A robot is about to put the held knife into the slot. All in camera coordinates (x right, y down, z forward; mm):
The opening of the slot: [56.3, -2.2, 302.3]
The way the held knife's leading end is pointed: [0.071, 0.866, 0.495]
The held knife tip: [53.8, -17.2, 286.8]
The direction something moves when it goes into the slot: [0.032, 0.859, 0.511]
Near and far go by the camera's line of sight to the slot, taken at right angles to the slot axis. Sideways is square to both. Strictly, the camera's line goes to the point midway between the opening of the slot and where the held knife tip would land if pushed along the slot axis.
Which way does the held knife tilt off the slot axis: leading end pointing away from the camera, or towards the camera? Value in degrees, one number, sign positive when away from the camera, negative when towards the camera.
-1

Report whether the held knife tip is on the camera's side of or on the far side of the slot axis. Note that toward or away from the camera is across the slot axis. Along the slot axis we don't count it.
Camera's side

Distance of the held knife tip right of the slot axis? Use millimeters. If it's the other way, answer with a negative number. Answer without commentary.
-0.7

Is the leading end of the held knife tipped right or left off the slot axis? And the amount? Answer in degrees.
Right, 2°
